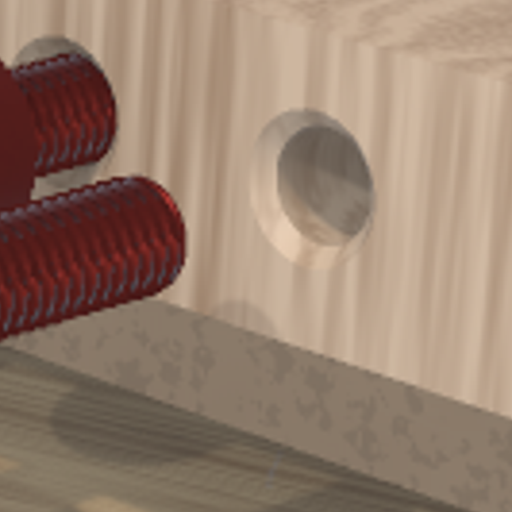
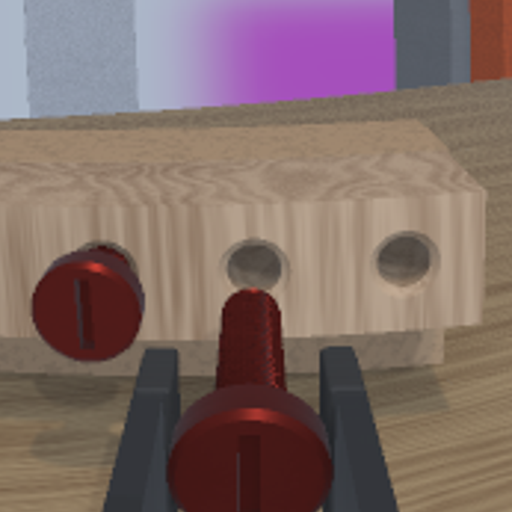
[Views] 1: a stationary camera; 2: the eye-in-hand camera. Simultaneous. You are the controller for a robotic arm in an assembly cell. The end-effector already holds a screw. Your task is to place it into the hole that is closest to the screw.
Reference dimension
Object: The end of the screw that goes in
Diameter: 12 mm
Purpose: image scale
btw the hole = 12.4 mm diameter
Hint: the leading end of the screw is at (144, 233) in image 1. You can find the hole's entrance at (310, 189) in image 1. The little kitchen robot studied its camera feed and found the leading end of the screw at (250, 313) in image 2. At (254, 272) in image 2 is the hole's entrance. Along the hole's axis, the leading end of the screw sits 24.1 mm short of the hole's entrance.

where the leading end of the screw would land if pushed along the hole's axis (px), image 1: (304, 187)
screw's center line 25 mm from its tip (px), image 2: (250, 368)

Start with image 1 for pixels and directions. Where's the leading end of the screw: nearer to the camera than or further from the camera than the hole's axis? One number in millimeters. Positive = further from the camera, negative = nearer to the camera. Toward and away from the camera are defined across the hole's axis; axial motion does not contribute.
0.8
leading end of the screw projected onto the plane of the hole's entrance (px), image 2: (250, 272)
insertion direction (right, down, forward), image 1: [0.68, -0.24, 0.69]
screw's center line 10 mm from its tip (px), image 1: (73, 253)
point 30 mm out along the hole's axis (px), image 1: (110, 248)
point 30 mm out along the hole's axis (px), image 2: (255, 325)

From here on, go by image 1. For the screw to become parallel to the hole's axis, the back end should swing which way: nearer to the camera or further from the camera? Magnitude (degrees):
0 degrees

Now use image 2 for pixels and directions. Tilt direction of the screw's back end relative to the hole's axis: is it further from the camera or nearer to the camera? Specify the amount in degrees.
0 degrees
